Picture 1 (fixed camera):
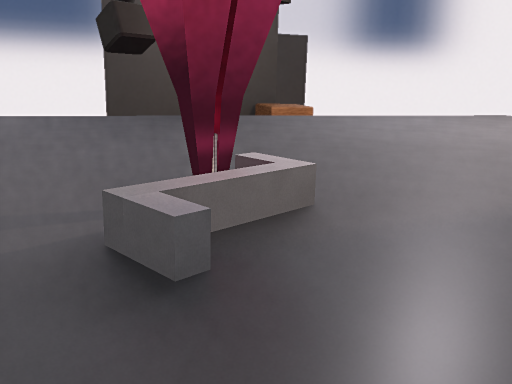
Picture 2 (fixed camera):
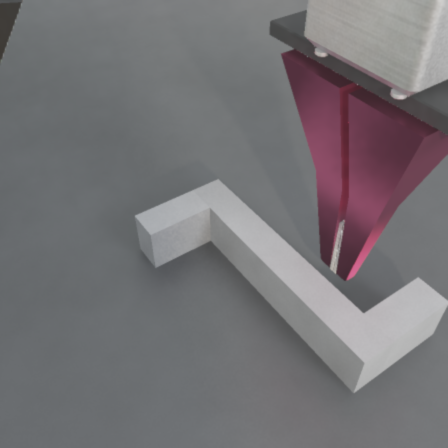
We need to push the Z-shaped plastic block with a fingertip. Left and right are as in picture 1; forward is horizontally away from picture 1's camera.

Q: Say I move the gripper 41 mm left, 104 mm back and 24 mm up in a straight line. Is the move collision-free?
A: No
